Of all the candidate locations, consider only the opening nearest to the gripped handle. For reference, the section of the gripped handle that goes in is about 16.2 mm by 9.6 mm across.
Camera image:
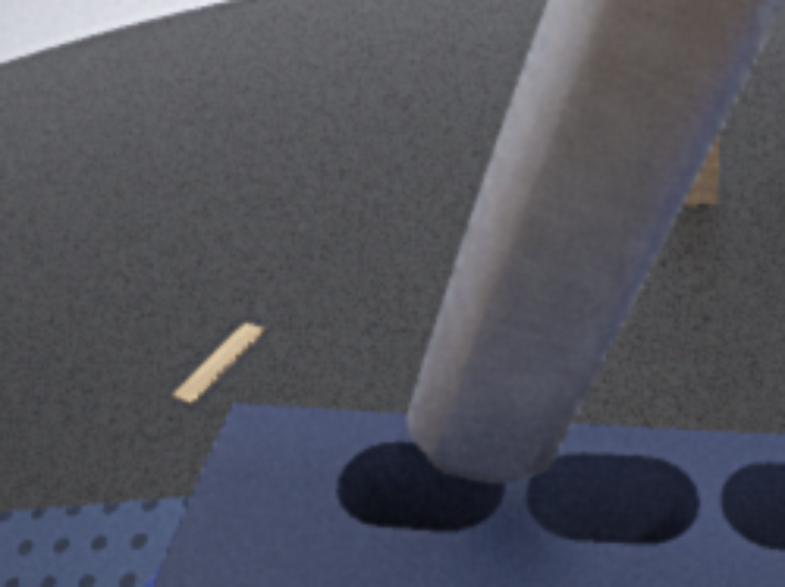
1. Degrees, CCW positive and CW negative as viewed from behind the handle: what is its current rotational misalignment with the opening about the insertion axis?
5°
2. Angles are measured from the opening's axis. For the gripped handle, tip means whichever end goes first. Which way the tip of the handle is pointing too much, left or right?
It points too much to the left.
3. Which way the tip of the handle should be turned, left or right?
It should be turned to the right.
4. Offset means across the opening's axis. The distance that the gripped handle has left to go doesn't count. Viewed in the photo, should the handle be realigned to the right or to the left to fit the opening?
Left
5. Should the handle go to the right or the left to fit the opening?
It should go to the left.
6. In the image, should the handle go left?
Yes
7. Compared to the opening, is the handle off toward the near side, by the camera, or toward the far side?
Toward the near side, 2 mm.
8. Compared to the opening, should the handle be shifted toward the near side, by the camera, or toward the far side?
Toward the far side, 2 mm.
